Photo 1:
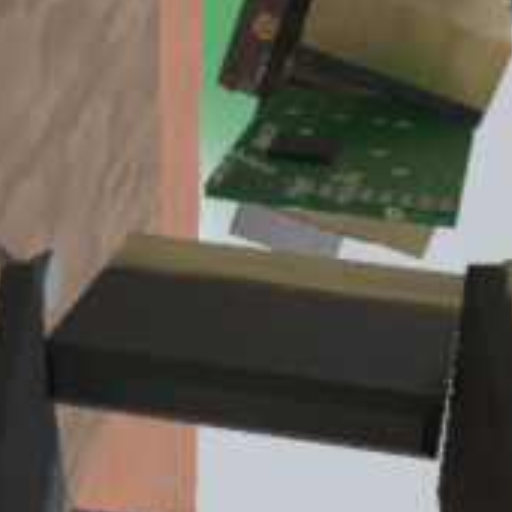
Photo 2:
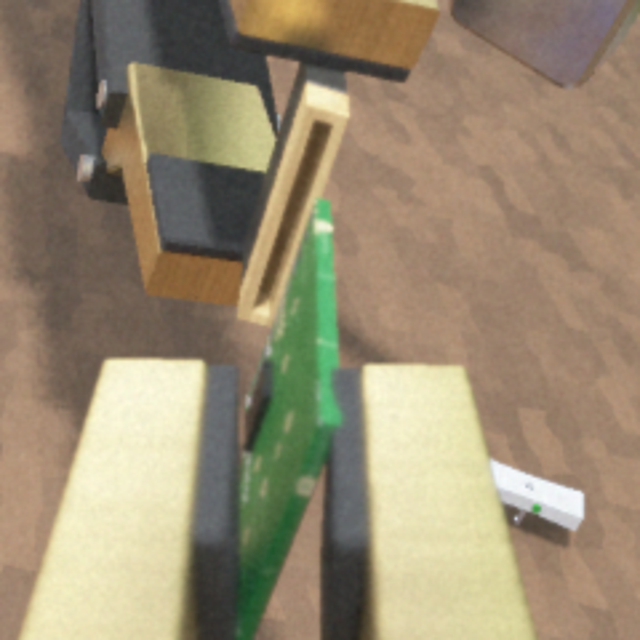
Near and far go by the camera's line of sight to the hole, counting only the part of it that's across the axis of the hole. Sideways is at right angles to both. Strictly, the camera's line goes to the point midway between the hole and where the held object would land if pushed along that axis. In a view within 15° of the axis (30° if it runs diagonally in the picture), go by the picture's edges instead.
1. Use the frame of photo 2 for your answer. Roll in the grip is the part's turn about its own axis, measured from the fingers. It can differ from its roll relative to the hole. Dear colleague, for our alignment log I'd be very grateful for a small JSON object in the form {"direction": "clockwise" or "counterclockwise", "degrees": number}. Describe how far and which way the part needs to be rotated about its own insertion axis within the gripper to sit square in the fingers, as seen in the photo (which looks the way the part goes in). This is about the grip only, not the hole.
{"direction": "counterclockwise", "degrees": 16}
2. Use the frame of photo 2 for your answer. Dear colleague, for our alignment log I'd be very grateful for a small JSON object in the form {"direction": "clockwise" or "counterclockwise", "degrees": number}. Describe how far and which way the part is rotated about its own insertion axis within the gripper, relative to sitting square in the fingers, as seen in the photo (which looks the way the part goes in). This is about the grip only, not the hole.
{"direction": "clockwise", "degrees": 16}
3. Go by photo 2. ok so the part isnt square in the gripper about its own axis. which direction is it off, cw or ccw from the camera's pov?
cw
